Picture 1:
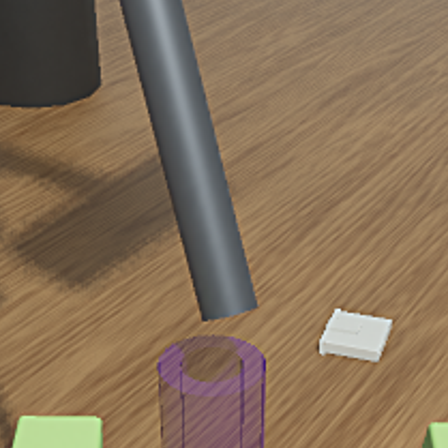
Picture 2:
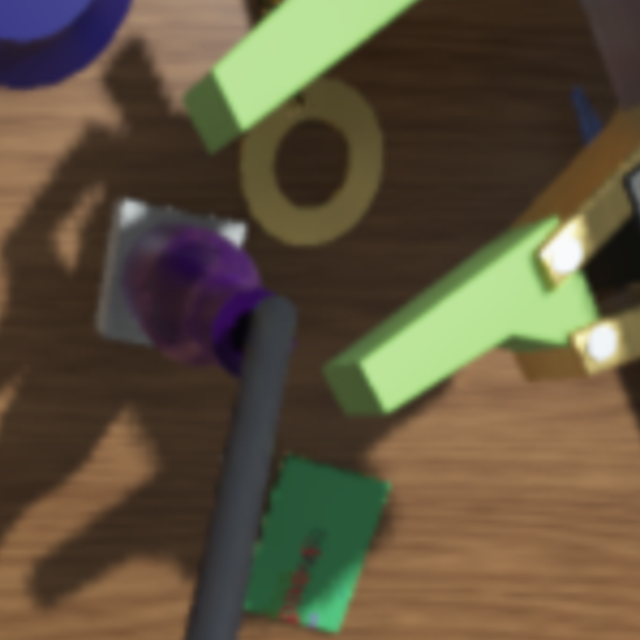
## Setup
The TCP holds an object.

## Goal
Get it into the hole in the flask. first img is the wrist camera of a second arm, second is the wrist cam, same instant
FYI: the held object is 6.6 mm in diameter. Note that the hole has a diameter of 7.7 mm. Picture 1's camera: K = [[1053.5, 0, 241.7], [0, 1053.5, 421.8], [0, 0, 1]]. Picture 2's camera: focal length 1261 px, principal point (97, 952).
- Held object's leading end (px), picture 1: (230, 313)
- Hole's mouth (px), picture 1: (211, 364)
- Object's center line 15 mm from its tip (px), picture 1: (197, 183)
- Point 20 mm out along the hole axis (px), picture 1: (209, 214)
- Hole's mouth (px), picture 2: (253, 335)
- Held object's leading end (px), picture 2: (274, 316)
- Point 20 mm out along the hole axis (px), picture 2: (276, 350)
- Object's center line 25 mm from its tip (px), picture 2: (254, 417)
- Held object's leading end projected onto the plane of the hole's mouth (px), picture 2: (264, 311)
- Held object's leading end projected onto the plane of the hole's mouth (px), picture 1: (230, 378)
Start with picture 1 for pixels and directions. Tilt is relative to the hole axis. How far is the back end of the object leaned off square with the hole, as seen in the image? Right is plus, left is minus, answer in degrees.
-14°
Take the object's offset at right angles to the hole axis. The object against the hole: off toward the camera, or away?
toward the camera
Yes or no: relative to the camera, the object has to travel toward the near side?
No
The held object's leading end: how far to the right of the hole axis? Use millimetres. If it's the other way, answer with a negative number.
2.2
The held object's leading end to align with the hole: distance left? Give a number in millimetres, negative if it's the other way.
2.2
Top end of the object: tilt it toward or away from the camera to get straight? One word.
toward
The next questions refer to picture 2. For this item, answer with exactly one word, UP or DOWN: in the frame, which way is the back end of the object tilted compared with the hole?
DOWN
